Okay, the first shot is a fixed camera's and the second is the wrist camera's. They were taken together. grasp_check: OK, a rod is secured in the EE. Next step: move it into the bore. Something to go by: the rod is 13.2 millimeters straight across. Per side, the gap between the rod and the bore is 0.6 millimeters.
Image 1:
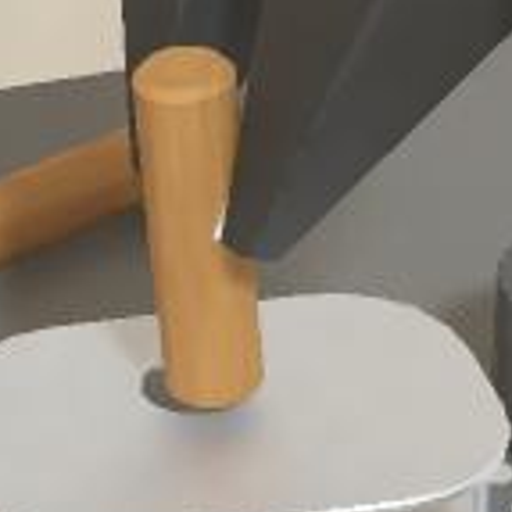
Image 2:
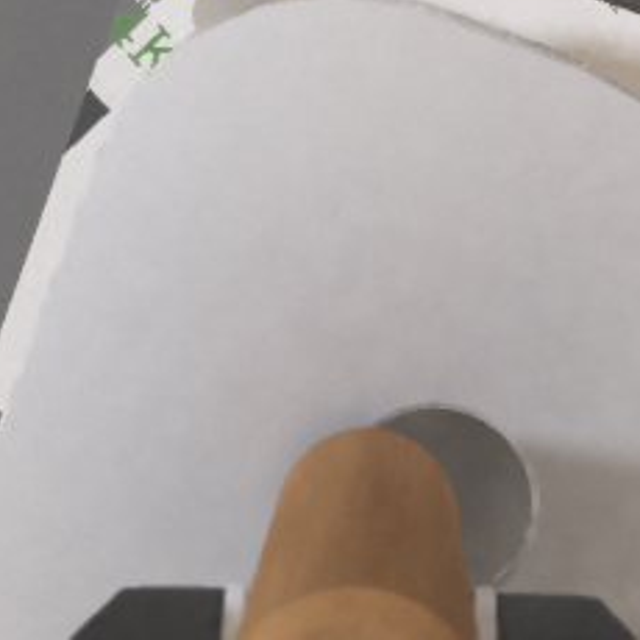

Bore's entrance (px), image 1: (194, 381)
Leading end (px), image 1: (215, 384)
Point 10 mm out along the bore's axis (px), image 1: (194, 317)
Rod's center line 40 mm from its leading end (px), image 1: (189, 128)
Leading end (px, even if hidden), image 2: (366, 516)
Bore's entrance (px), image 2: (435, 507)
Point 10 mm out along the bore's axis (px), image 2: (438, 551)
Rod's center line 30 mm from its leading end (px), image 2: (359, 628)
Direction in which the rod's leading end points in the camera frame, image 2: [0.00, 0.09, 1.00]
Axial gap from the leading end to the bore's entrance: 2 mm
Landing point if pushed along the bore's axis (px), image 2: (367, 506)
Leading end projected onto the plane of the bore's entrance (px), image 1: (215, 398)
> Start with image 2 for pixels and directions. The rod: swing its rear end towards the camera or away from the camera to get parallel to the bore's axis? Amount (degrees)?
Away, 5.4°
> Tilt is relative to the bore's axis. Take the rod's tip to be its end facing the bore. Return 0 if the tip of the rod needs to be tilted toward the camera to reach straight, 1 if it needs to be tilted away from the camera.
0
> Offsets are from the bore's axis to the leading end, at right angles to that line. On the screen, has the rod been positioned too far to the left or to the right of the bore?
It has been positioned too far to the left.
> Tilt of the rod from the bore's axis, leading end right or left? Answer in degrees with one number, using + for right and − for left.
-0.2
